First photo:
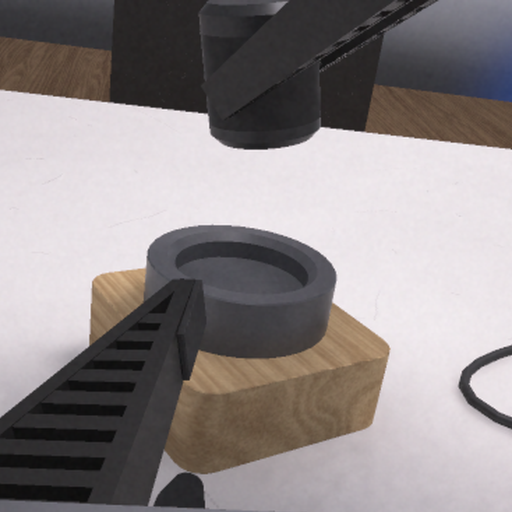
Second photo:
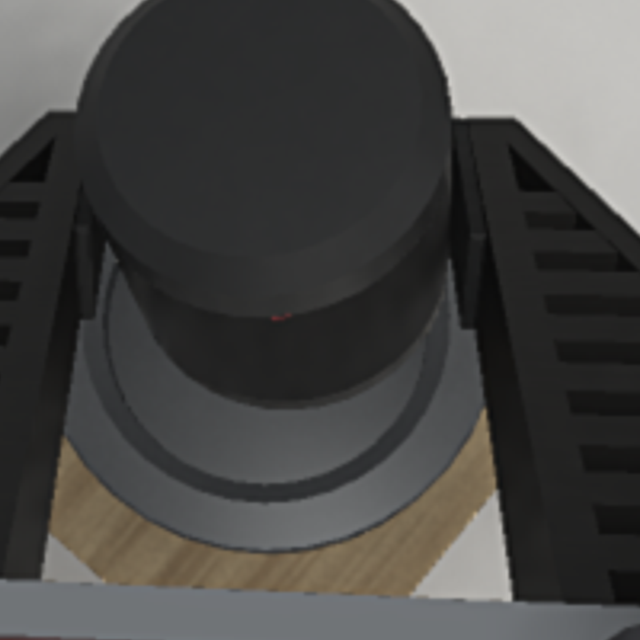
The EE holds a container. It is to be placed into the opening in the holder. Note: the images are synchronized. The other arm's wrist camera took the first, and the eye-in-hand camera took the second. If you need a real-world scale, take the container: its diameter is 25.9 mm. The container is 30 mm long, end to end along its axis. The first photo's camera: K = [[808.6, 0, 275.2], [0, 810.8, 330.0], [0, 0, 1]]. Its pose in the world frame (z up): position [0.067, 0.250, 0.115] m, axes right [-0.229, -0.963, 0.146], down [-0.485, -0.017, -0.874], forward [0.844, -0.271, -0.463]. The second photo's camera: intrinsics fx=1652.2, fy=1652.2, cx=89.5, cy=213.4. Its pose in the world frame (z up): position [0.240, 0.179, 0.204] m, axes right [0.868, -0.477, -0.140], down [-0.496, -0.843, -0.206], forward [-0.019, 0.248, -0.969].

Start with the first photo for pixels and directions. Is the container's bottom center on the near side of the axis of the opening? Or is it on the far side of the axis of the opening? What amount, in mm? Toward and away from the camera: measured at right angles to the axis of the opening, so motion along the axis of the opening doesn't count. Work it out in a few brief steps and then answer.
Bottom at [265, 137], opening at [243, 260]
Gap along the axis ≈ 30.5 mm
Pushed straight in, it lands at [248, 256]
Its miss has a component of 5.1 px to the far side
Scale that way ≈ 1.56 px/mm
Offset = 5.1 / 1.56 = 3.3 mm
=> 3.3 mm to the far side
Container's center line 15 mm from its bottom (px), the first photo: [261, 70]
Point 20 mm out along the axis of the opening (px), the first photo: [254, 183]
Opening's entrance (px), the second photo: [262, 316]
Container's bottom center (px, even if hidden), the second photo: [290, 267]
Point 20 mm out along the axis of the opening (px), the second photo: [254, 284]
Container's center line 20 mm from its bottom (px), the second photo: [269, 169]
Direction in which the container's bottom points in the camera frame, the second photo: [0.19, 0.39, 0.90]
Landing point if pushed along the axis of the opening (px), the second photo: [297, 320]
